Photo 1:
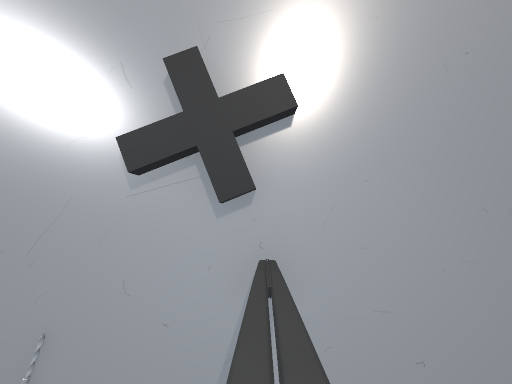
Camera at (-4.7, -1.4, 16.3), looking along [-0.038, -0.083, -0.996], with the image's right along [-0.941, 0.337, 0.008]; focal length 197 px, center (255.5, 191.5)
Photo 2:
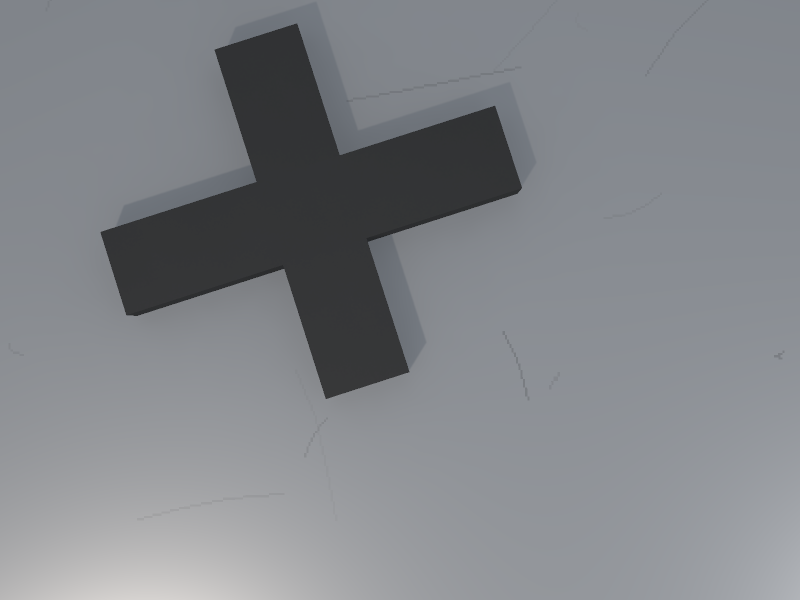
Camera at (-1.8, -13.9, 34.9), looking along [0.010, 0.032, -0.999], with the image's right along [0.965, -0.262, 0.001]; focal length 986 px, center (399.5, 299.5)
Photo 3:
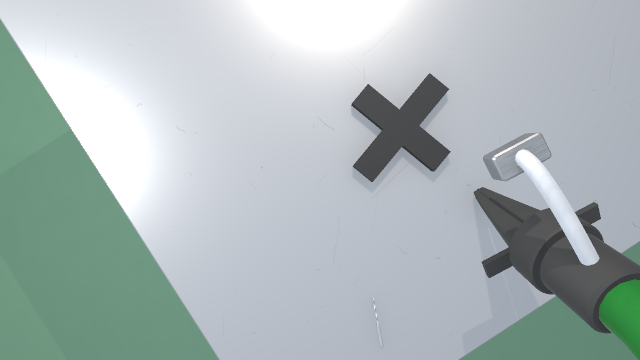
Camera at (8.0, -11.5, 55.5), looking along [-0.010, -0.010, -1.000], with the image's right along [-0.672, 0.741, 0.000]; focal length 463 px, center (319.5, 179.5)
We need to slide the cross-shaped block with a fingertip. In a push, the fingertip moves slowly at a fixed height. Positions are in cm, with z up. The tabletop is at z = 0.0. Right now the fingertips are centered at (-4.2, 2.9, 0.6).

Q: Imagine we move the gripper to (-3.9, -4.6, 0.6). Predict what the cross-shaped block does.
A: It slides along with almost no turn.

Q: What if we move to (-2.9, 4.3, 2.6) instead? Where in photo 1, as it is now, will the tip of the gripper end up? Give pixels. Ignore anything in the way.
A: (258, 300)

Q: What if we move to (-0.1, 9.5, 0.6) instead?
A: (245, 370)
